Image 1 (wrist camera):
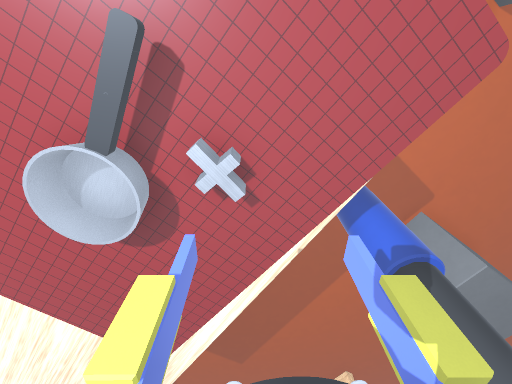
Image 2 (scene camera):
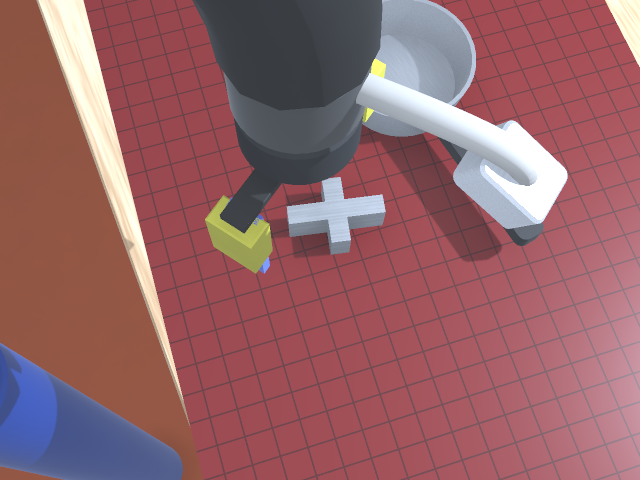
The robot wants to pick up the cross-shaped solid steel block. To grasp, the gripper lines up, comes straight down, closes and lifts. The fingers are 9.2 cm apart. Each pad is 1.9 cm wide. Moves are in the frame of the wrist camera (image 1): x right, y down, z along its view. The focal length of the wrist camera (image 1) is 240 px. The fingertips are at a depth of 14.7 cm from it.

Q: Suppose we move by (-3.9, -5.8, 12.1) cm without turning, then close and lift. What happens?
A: It's held firmly, and lifts cleanly.

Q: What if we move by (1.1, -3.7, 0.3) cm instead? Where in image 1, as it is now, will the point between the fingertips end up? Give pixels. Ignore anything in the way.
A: (288, 187)

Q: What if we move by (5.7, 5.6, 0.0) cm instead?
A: (364, 338)

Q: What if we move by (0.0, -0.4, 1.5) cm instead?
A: (270, 236)

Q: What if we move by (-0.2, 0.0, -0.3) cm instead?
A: (267, 248)

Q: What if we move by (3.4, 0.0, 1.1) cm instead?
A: (321, 243)

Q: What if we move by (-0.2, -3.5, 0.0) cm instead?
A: (268, 190)

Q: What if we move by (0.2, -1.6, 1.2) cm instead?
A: (273, 219)

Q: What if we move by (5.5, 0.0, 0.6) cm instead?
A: (357, 245)
